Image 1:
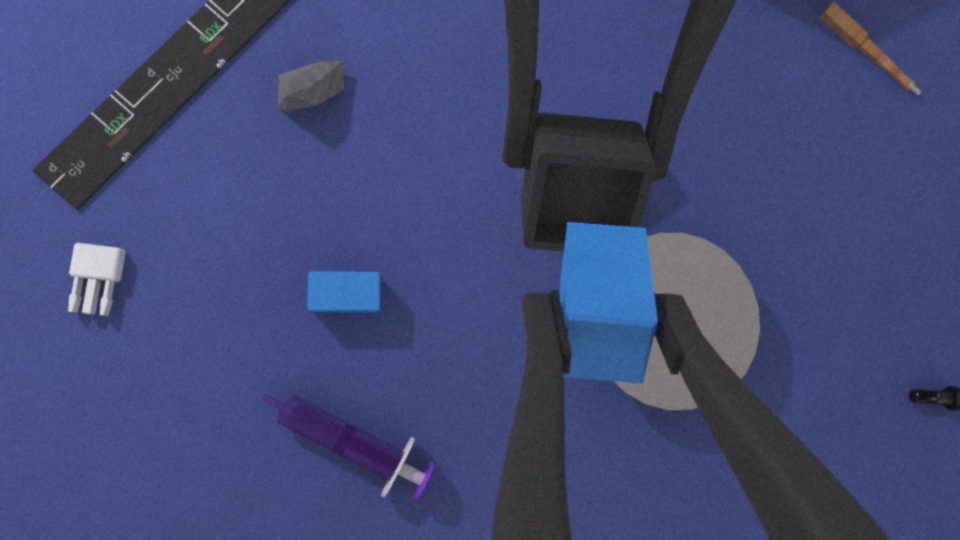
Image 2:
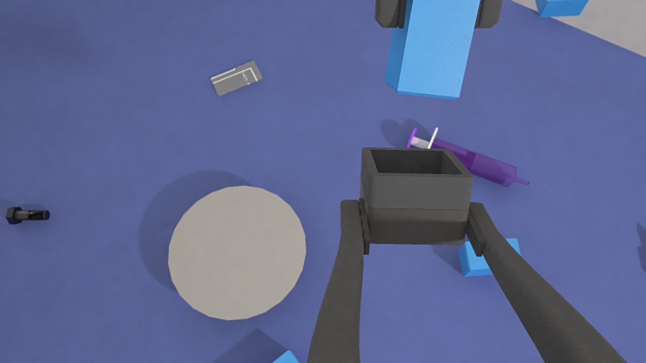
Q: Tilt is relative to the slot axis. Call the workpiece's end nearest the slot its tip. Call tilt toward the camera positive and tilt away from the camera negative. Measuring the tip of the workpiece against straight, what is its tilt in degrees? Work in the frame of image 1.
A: -2.2°
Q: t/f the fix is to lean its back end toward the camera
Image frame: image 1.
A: false
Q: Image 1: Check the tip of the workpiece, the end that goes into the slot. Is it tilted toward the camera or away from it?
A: Away from it
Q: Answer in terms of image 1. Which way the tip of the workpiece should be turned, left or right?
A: It should be turned to the left.
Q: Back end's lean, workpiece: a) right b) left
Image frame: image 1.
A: b
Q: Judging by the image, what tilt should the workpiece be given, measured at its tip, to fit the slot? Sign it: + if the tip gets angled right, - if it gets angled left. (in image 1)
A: -5.3°
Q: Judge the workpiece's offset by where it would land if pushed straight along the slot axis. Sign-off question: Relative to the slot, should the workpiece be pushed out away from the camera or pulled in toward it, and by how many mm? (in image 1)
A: Out away from the camera, 2.0 mm
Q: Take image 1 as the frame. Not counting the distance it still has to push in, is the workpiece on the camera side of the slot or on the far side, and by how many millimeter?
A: On the camera side, 2.0 mm.
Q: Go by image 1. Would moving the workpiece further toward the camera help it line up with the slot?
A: No
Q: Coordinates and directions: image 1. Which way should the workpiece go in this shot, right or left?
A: It should go left.
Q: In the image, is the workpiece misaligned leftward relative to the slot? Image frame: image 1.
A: No
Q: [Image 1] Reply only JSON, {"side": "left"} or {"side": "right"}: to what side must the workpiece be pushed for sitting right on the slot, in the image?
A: {"side": "left"}
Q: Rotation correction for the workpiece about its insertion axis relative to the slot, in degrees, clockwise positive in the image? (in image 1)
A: +4.7
